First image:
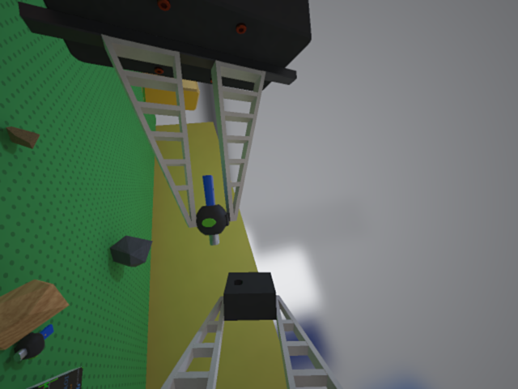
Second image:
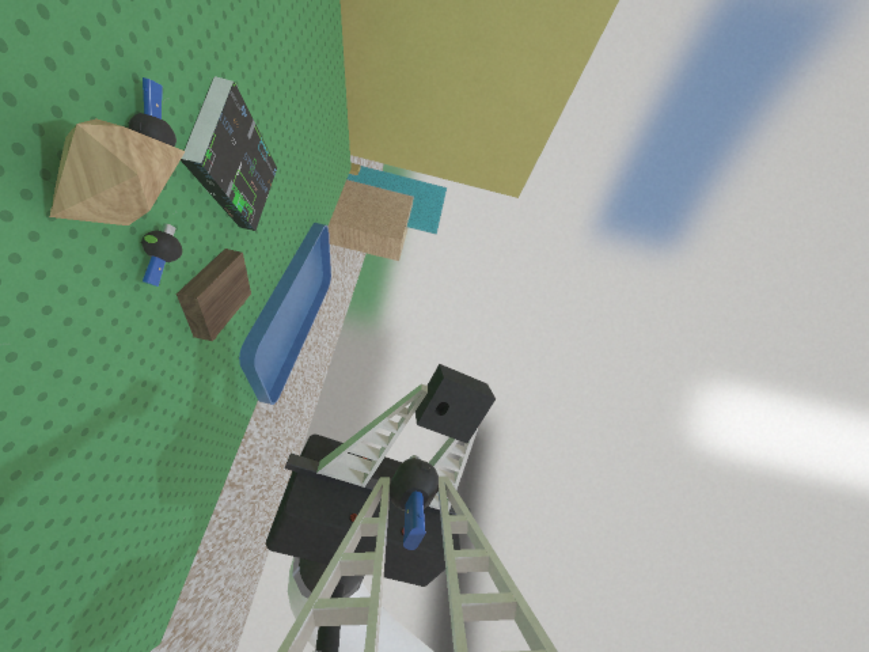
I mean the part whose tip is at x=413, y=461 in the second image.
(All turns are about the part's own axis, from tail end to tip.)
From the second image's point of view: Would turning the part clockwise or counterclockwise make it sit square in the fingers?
Counterclockwise
